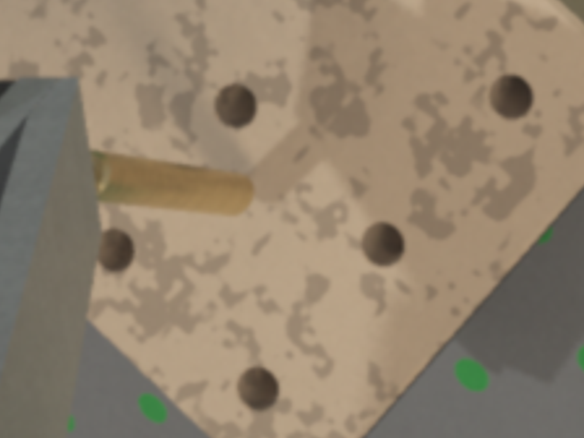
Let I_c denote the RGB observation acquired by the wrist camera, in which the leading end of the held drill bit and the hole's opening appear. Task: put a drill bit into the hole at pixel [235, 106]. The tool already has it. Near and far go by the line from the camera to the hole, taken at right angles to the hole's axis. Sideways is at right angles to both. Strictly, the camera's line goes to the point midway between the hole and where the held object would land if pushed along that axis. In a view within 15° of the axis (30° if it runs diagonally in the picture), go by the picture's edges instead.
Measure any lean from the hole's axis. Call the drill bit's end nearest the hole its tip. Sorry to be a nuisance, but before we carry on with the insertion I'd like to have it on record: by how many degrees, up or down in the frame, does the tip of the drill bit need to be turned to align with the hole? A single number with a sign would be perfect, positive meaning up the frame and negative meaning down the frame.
+22°
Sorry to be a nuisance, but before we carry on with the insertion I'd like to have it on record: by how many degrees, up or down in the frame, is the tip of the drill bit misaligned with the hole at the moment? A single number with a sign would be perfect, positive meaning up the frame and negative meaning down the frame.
-22°
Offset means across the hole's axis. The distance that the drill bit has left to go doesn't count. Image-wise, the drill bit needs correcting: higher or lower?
Higher
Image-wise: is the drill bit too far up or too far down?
Too far down
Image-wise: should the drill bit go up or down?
Up
